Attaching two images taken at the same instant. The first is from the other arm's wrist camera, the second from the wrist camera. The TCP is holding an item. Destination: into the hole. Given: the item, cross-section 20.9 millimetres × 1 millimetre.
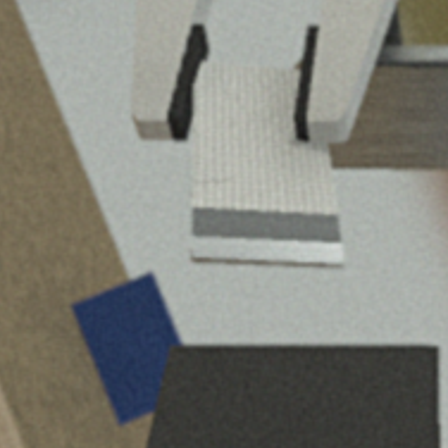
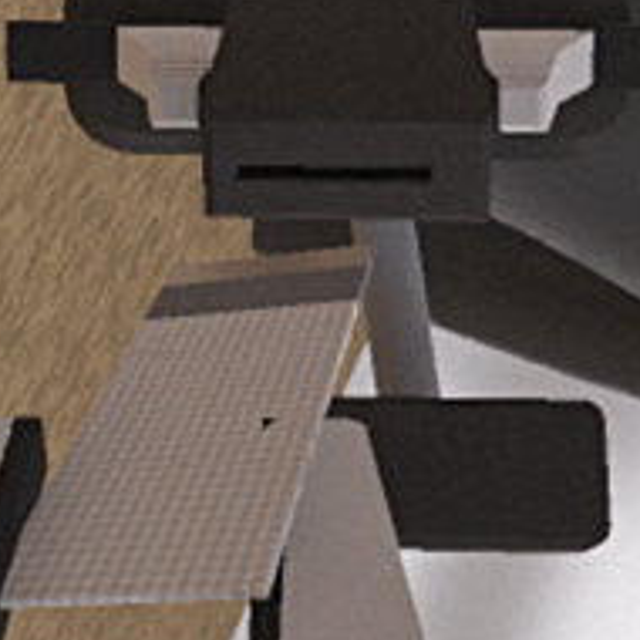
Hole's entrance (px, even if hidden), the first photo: [297, 369]
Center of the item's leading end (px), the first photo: [269, 263]
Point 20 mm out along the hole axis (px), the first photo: [311, 254]
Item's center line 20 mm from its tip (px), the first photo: [263, 168]
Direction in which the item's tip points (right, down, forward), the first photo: [0.14, 0.69, -0.71]
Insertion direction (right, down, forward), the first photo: [-0.01, 0.70, -0.71]
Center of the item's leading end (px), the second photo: [272, 260]
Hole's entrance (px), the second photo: [332, 174]
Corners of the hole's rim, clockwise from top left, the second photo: [235, 166], [430, 168], [430, 182], [235, 179]
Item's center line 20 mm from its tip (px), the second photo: [221, 375]
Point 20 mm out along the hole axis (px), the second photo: [327, 264]
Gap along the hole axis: 17 mm
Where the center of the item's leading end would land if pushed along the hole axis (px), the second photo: [283, 181]
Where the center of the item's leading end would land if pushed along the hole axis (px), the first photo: [252, 364]

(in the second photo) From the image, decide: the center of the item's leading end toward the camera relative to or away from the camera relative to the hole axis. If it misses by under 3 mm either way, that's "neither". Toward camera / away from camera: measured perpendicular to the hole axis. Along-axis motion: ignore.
neither

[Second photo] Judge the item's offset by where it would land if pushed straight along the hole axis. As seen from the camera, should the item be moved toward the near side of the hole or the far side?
near

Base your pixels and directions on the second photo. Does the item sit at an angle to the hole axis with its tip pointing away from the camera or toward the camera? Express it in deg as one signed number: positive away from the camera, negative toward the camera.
-1

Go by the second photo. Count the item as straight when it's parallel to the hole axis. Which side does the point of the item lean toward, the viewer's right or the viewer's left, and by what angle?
The viewer's right, 9°

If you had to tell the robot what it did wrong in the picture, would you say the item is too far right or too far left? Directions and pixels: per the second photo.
I'd say it's too far left.

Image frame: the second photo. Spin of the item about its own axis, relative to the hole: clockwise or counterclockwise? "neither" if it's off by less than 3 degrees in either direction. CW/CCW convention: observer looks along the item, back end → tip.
Counterclockwise

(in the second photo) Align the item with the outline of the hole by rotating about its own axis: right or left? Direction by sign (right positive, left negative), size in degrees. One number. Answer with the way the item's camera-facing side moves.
13

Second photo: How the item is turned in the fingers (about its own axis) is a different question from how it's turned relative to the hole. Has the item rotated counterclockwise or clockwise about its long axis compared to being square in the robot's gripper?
Counterclockwise

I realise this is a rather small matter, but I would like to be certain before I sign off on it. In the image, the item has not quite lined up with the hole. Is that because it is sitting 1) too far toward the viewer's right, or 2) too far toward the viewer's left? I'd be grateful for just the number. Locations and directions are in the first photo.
2

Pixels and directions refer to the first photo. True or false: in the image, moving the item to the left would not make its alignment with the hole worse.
False
